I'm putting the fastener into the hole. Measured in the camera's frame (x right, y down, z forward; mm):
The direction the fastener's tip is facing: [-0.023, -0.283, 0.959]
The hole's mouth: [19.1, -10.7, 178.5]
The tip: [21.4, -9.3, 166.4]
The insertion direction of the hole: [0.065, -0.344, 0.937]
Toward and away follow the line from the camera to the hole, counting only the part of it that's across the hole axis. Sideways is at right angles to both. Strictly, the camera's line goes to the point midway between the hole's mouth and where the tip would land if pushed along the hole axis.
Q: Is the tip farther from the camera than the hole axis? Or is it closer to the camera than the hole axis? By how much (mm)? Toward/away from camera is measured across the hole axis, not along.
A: 2.2 mm closer
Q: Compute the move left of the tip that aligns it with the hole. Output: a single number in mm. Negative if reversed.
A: 3.6
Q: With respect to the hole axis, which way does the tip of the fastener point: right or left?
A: left
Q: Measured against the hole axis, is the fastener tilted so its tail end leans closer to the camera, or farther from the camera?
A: closer
